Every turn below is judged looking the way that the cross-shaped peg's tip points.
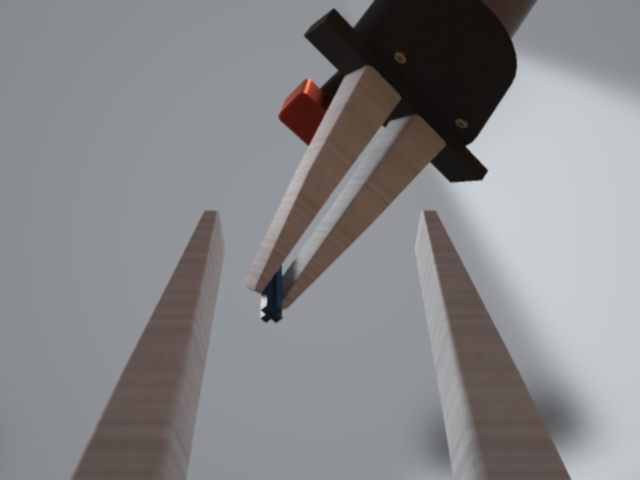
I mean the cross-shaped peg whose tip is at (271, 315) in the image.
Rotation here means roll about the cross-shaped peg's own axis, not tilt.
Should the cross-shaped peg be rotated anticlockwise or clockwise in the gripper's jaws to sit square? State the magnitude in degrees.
6° clockwise
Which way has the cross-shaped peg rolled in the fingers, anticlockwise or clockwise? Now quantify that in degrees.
6° anticlockwise
